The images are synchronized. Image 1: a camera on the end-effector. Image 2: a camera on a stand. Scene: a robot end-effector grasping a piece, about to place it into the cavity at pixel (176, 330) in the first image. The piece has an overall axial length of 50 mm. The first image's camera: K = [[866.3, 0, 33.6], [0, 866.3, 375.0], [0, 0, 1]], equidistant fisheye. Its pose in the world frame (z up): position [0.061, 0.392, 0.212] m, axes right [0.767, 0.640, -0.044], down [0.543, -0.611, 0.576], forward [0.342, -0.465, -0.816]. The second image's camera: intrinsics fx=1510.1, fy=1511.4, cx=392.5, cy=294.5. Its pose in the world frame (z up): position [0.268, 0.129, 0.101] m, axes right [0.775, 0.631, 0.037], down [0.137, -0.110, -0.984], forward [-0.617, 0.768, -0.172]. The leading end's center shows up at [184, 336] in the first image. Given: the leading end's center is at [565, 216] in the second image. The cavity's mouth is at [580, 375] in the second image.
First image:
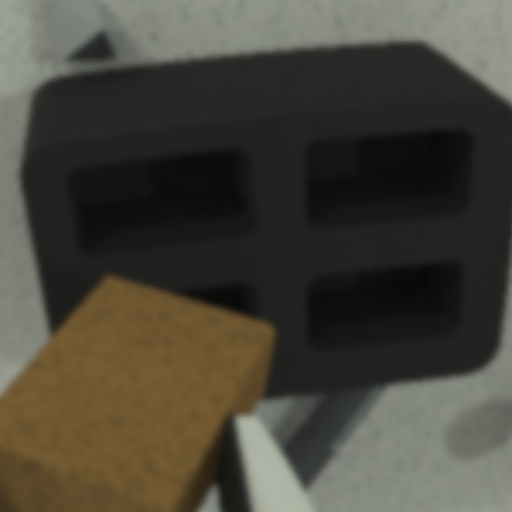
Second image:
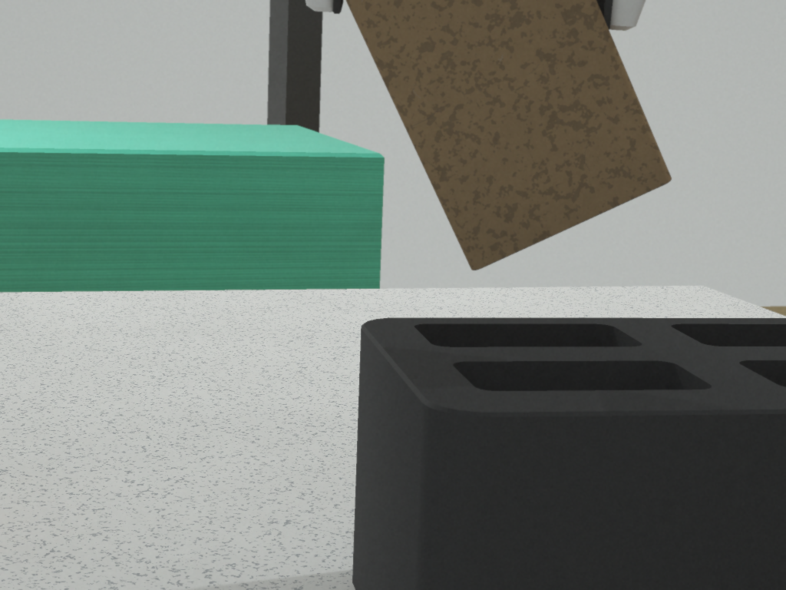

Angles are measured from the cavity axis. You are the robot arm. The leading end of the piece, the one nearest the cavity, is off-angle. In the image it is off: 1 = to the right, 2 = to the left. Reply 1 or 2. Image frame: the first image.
1

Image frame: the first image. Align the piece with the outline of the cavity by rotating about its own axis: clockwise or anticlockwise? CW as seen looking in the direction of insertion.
anticlockwise

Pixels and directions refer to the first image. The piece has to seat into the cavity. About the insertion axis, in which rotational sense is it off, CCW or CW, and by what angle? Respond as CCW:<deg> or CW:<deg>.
CW:10

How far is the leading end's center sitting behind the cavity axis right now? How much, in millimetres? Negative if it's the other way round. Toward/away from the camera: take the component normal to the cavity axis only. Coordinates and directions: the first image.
-13.6
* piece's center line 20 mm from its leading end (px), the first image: [141, 396]
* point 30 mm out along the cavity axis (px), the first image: [190, 412]
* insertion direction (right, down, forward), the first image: [0.04, -0.58, 0.82]
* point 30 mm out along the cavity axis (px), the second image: [591, 185]
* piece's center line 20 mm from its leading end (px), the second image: [516, 105]
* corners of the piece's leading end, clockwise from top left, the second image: [464, 248], [653, 162], [674, 180], [472, 272]
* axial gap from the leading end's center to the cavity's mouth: 23.5 mm
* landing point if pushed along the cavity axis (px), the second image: [557, 356]
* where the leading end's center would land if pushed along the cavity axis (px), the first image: [172, 277]
